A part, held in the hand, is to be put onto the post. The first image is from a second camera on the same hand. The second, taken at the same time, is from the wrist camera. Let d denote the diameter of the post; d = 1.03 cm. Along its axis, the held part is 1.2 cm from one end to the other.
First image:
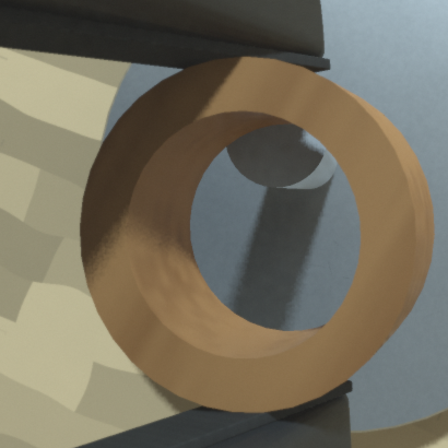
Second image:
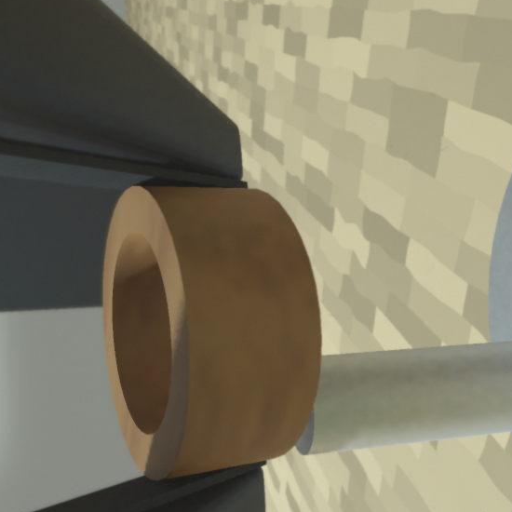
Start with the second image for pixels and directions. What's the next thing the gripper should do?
Swing the part's rear end 12° to the far side, pivoting on its leading end. Move the part 9.0 mm toward the bottom of the picture. Then slide it straight on.
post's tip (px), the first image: x=276, y=136
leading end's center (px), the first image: x=286, y=227
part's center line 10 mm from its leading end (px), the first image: x=249, y=233
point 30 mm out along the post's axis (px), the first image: x=228, y=101
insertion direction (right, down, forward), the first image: [0.00, -0.01, 1.00]
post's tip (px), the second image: x=298, y=405
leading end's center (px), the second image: x=252, y=323
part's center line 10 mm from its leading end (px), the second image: x=161, y=330
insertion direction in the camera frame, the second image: [0.97, -0.05, 0.25]
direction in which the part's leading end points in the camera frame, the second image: [0.89, -0.06, 0.45]
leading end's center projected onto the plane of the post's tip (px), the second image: x=291, y=320
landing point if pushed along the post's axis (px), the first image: x=290, y=225

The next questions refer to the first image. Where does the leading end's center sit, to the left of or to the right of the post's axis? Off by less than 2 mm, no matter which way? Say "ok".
ok

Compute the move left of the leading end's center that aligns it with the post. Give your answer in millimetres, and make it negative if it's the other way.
+1.4
